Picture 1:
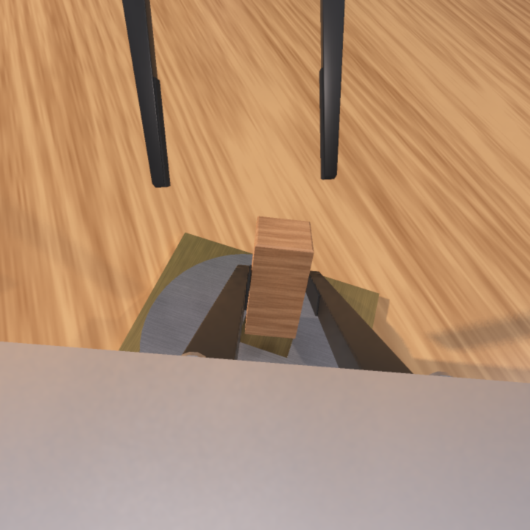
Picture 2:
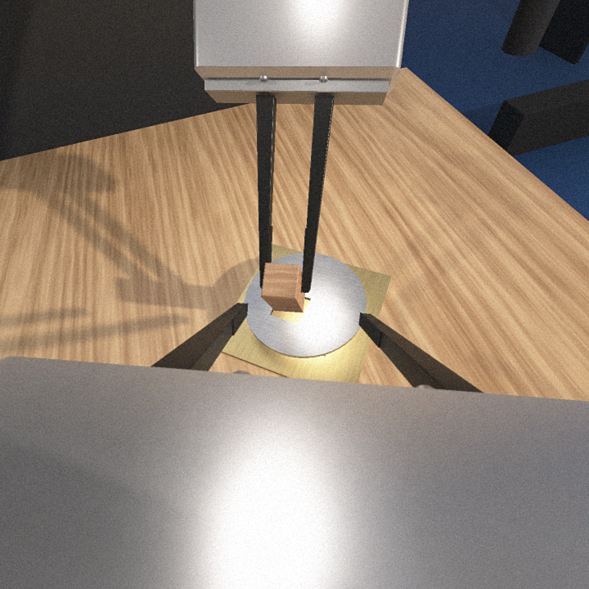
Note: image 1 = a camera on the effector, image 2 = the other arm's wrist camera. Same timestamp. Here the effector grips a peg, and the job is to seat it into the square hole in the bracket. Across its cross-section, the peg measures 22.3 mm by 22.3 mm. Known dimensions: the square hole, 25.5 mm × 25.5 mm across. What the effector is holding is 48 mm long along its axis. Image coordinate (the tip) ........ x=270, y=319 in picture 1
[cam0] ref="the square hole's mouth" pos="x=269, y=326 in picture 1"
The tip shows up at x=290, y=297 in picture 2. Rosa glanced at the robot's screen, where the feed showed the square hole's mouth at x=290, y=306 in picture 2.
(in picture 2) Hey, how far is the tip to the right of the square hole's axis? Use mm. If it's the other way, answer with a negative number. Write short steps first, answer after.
Tip at x=290, y=297, square hole at x=290, y=306
Gap along the axis ≈ 10.1 mm
Pushed straight in, it lands at x=291, y=304
Its miss has a component of 1.1 px to the right
Scale that way ≈ 1.25 px/mm
Offset = 1.1 / 1.25 = 0.9 mm
Answer: 0.9
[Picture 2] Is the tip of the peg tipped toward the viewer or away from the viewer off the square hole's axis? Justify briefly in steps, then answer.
Tip at x=290, y=297
30 mm back along its center line: x=284, y=287
If it were straight, that would be at x=287, y=274
The difference has a component of 11.3 px toward the viewer
At about 1.17 px/mm, that's 11.3 / 1.17 = 9.7 mm
Its tail end leans asin(9.7 / 30) = 19° that way, so its tip points away from the viewer
Answer: away
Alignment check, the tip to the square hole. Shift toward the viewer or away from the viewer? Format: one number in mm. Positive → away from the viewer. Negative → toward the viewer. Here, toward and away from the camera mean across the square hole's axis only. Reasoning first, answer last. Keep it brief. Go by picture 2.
Picture 2: tip at x=290, y=297, square hole at x=290, y=306
Picture 1: tip at x=270, y=319, square hole at x=269, y=326
Let g be the gap along the axis, d the offset away from picture 2's camera, and s the offset to the right in picture 2
s ≈ 0.9 mm
In picture 2 it looks 6.7 mm out along the axis: 0.53 g + 0.85 d = 6.7
In picture 1 it looks 2.8 mm out along the axis: 0.44 g - 0.83 d - 0.34 s = 2.8
Solving: g = 10.1 mm, d = 1.6 mm
Answer: -1.6
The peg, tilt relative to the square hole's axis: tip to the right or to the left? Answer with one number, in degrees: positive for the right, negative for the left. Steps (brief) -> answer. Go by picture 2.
Tip at x=290, y=297
30 mm back along its center line: x=284, y=287
If it were straight, that would be at x=287, y=274
The difference has a component of 4.5 px to the left
At about 1.45 px/mm, that's 4.5 / 1.45 = 3.1 mm
Its tail end leans asin(3.1 / 30) = 6° that way, so its tip points to the right
Answer: 6
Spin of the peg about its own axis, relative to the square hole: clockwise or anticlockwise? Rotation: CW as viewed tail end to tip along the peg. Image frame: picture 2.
anticlockwise
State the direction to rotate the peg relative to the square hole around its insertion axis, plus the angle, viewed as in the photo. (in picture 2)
clockwise, 15°
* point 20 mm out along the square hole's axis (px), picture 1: x=273, y=306
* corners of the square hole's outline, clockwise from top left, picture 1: x=253, y=296, x=301, y=312, x=287, y=358, x=235, y=340
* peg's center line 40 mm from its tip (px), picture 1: x=281, y=248
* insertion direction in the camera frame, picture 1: [-0.08, 0.56, 0.83]
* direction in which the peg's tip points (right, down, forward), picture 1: [-0.11, 0.80, 0.59]
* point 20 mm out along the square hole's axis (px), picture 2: x=288, y=292
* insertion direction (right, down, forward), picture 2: [0.07, 0.52, 0.85]
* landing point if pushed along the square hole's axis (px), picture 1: x=268, y=329
